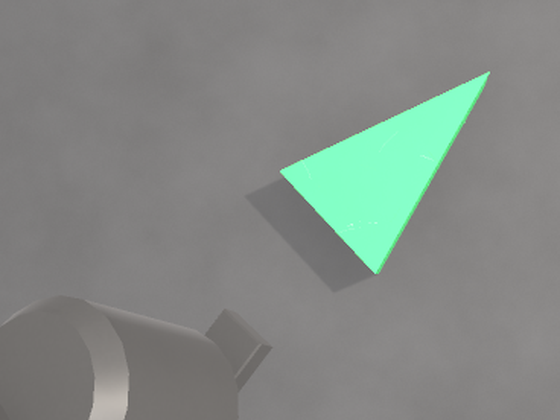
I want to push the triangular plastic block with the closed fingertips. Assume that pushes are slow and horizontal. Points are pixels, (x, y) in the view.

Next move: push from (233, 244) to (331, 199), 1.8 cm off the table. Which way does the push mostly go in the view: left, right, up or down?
right

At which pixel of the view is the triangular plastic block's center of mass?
(383, 176)

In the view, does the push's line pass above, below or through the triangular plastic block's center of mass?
Through it

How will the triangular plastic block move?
It slides along with almost no turn.
